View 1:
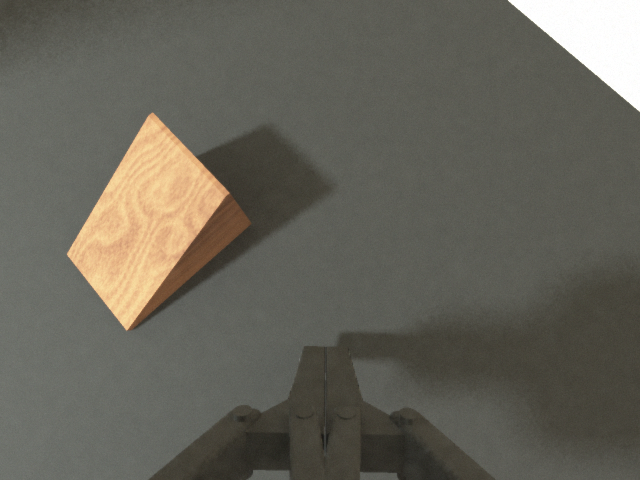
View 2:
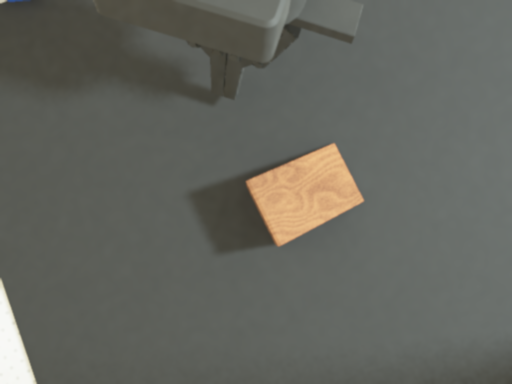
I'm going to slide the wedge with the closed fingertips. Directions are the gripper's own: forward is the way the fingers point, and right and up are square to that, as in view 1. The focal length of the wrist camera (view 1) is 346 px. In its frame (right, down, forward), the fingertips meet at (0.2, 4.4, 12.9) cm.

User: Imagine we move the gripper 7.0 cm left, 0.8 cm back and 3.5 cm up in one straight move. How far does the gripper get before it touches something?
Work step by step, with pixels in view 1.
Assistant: Path of the gripper's tip: (325, 358) to (119, 269)
Height above the table: 1.2 cm to 3.2 cm
Nothing is in the way.
Answer: All the way
